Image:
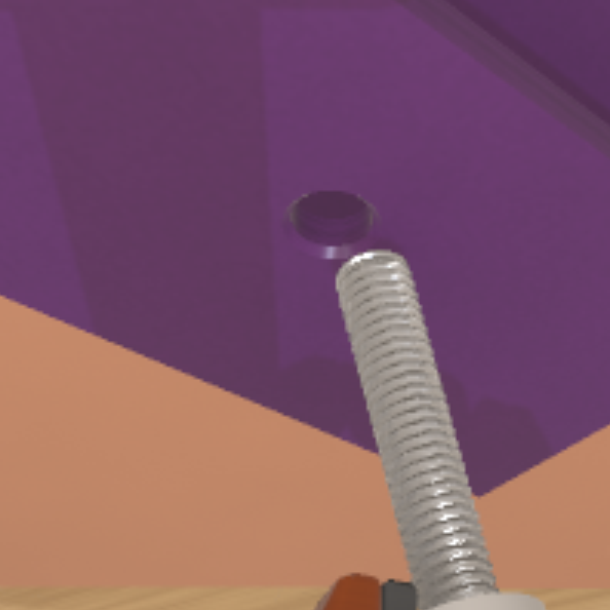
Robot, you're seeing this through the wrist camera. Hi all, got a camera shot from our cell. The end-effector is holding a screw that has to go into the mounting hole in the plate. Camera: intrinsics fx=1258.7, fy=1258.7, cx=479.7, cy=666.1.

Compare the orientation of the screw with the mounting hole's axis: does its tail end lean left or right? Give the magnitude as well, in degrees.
11.1 degrees right
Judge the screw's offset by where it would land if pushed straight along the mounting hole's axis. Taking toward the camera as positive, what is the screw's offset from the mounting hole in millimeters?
-2.1 mm
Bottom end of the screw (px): (371, 273)
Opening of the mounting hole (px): (332, 226)
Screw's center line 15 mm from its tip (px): (415, 437)
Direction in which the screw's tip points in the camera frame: [-0.24, -0.91, 0.33]
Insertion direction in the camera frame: [-0.05, -0.93, 0.36]
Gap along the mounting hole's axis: 0.0028 m
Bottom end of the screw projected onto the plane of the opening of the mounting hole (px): (371, 245)
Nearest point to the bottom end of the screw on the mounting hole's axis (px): (332, 255)
